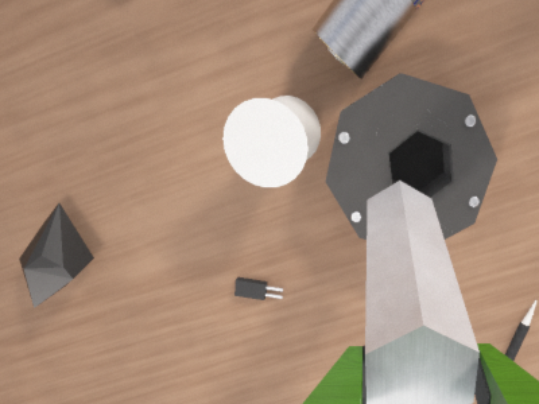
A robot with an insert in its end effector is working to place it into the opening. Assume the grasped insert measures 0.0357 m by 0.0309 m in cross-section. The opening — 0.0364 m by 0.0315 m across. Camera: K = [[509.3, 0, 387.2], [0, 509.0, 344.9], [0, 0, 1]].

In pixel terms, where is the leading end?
[399, 217]
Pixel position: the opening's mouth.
[420, 168]
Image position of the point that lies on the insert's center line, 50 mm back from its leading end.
[405, 260]
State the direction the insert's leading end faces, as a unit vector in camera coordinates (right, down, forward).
[-0.03, -0.56, 0.83]
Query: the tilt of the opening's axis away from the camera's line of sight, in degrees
9.5°
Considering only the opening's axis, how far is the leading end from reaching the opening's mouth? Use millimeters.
Hard to tell from nearly end-on: about 19 to 48 mm. A side view would help.
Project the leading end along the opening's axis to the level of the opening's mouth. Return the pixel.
[397, 204]
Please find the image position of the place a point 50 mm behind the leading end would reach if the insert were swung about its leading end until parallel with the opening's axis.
[404, 246]
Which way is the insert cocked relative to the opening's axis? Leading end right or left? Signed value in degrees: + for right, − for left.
-0.6
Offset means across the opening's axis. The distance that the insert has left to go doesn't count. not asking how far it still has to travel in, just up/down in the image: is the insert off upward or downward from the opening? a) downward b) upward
a
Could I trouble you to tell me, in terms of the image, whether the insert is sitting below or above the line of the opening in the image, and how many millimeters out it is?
Below, 19 mm
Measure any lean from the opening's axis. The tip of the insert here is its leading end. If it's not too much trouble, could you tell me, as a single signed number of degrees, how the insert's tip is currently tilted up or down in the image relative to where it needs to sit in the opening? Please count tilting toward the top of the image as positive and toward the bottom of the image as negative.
+6.4°
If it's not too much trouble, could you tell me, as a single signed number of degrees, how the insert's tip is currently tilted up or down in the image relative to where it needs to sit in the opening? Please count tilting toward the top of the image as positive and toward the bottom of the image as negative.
+6.4°
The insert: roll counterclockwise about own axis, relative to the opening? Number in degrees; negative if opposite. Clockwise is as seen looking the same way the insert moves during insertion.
-6.6
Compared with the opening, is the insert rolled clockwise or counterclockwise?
Clockwise
